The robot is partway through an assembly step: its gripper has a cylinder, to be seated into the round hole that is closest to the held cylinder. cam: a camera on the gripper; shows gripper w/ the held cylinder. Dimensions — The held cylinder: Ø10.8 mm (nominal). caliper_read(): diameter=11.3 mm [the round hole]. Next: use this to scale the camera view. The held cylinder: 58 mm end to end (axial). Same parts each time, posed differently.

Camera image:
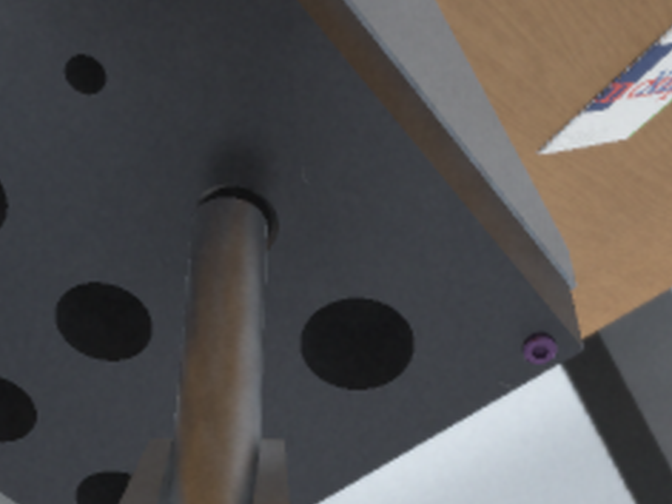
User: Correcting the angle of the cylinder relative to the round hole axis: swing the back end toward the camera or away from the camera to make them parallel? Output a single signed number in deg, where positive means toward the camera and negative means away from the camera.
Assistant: 12
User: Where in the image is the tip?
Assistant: (229, 226)

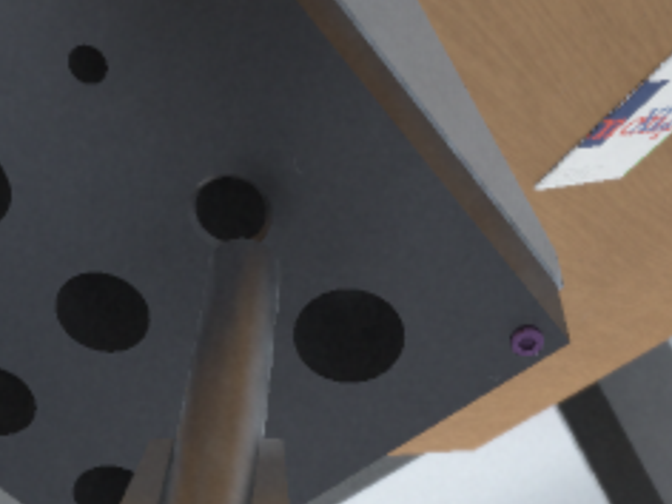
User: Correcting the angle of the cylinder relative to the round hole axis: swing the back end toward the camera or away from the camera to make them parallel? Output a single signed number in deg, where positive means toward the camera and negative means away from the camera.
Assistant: 3
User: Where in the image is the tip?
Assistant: (244, 269)

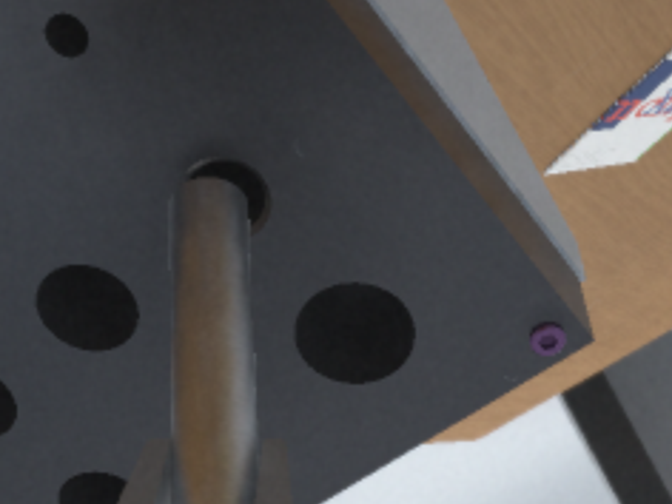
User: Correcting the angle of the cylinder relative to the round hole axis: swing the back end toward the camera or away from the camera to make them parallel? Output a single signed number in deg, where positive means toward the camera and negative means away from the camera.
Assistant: 19
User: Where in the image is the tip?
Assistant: (209, 204)
